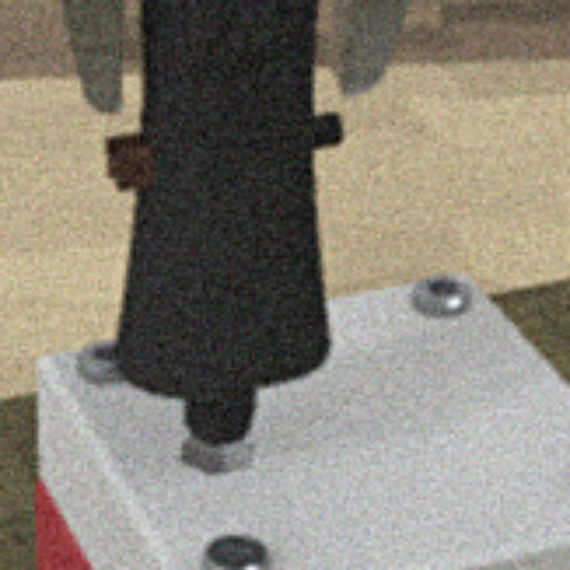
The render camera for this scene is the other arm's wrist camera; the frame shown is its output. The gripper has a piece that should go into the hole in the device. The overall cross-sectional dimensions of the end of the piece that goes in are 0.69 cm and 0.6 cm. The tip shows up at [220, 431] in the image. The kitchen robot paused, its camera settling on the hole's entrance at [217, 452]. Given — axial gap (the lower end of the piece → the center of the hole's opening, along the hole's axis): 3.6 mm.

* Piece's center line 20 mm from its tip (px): [224, 232]
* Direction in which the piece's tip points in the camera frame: [0.06, 0.75, 0.66]
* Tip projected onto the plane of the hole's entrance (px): [219, 464]
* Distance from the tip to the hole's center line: 1.9 mm
